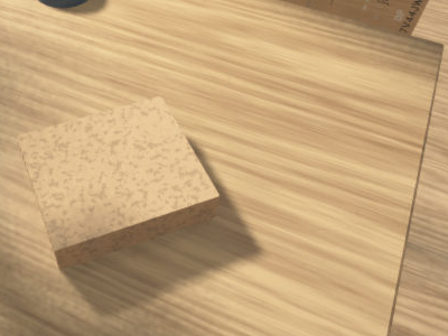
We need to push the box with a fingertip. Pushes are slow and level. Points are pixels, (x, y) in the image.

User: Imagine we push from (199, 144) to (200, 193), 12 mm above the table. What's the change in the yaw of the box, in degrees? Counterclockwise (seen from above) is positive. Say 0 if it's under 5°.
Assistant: -11
